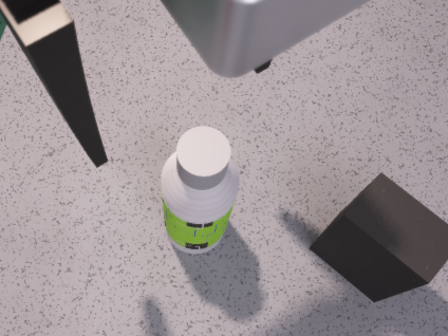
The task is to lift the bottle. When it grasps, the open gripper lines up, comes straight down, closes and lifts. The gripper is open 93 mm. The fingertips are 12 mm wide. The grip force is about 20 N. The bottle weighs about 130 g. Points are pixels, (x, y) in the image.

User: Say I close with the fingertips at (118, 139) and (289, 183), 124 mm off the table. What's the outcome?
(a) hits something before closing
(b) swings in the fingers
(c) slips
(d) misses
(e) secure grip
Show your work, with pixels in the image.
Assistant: Way in: clear.
The fingers overlap it by 6 mm from their tips.
Width at the pads: 27 mm
Once gripped, the pads press on it head-on.
Weight: about 130 g
Center of mass: (197, 199), 3 mm horizontally from the middle of where it's gripped
The pads can hold that.
Answer: e
